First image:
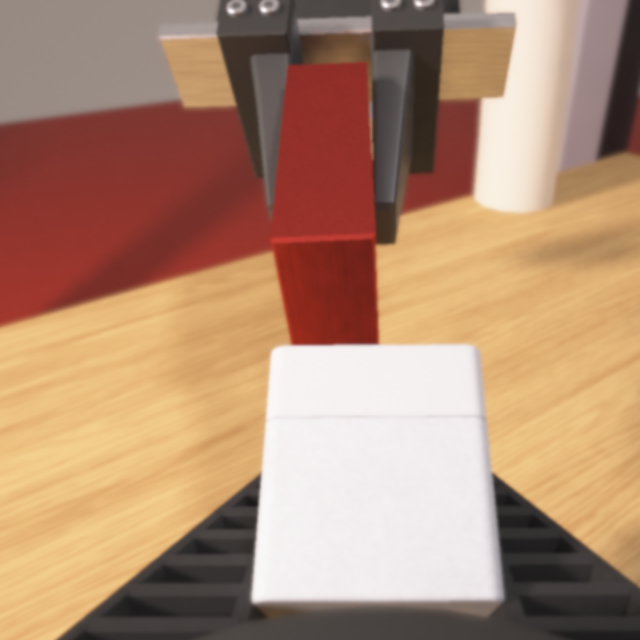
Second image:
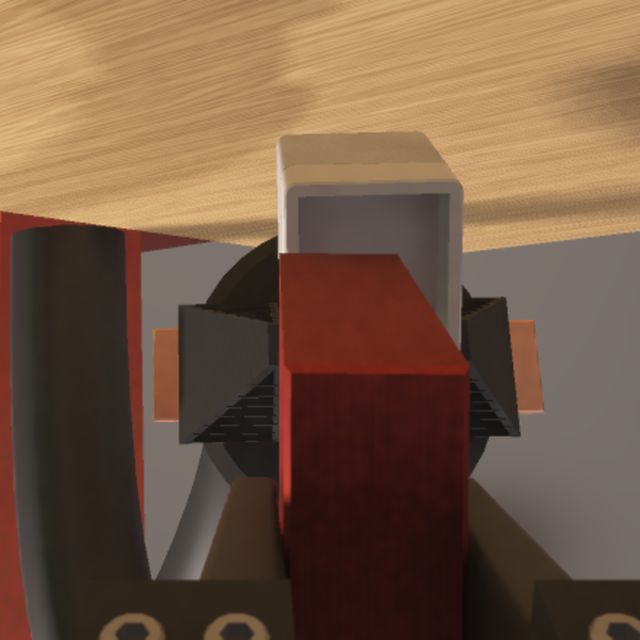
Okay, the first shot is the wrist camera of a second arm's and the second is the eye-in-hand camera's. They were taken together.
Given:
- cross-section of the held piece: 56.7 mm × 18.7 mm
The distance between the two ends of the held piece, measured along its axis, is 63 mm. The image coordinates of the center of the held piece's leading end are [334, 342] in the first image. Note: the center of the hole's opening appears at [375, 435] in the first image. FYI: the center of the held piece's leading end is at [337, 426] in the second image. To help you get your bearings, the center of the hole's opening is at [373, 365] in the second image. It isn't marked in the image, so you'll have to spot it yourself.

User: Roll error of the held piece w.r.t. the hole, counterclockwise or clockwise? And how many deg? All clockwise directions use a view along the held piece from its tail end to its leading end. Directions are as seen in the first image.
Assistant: Clockwise, 1°
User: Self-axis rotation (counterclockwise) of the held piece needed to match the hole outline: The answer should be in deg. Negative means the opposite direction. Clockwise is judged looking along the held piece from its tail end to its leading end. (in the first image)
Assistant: 1
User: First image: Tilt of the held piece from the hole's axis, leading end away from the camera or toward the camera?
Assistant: Toward
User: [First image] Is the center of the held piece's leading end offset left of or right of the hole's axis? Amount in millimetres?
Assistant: Left, 8 mm
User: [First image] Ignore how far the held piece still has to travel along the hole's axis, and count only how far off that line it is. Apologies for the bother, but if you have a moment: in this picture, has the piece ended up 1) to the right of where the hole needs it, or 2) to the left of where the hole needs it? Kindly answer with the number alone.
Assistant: 2
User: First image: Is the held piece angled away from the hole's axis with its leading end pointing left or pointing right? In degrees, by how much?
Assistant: Right, 1°
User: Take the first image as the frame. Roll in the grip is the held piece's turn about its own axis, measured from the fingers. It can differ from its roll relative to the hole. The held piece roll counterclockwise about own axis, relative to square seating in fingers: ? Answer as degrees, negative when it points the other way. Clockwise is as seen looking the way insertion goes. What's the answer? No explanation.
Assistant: 0
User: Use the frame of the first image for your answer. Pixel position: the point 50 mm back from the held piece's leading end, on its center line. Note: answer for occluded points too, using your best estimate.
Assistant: [336, 196]
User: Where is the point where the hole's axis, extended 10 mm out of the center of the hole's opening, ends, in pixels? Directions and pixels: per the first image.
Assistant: [375, 389]
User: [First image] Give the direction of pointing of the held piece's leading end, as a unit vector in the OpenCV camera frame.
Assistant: [0.02, 0.79, -0.61]
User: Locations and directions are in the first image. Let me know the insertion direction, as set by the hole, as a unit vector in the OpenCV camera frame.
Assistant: [0.00, 0.88, -0.47]
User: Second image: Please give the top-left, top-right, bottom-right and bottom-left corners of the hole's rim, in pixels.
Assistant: [297, 196], [449, 193], [444, 523], [303, 526]
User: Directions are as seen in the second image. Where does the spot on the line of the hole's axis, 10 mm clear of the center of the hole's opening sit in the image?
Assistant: [380, 392]
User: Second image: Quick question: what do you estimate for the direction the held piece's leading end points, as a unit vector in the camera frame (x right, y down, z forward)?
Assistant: [0.04, -0.05, 1.00]
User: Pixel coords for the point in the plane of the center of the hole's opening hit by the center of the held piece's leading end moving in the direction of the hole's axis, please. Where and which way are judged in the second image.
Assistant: [326, 367]
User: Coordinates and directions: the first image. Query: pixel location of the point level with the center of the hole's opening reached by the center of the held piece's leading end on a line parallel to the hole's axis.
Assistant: [332, 435]
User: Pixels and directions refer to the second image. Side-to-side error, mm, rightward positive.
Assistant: -8 mm
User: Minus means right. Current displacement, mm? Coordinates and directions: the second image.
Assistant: 8 mm
